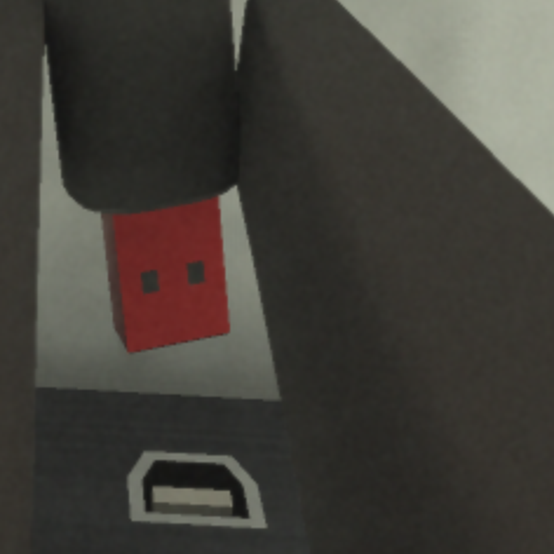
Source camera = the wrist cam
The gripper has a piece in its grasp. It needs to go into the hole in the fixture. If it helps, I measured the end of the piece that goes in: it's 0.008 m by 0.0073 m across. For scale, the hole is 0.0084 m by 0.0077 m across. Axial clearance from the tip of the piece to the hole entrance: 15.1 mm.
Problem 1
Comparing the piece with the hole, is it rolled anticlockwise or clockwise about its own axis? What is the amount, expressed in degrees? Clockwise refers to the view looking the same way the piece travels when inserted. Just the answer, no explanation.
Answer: 12.0 degrees anticlockwise
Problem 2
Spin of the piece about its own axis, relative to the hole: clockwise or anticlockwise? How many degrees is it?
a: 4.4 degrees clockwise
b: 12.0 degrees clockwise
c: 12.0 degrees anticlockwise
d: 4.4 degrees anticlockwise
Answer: c
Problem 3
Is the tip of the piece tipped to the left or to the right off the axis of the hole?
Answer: Right
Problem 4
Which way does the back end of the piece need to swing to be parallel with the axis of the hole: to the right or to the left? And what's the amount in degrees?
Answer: 10.2 degrees right
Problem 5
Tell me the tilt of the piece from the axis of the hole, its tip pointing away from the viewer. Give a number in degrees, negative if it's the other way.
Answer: 0.0
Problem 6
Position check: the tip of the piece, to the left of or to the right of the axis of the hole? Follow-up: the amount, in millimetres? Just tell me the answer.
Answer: 4 mm left
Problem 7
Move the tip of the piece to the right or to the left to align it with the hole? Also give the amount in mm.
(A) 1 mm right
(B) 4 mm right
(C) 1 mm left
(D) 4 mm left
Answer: B
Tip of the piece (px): (166, 324)
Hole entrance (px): (193, 488)
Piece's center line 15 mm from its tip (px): (148, 144)
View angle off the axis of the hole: 56.1 degrees
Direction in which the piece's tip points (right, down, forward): [0.13, 0.92, 0.36]
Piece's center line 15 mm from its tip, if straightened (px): (184, 145)
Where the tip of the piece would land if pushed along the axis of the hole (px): (149, 487)
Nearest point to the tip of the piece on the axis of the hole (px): (211, 326)
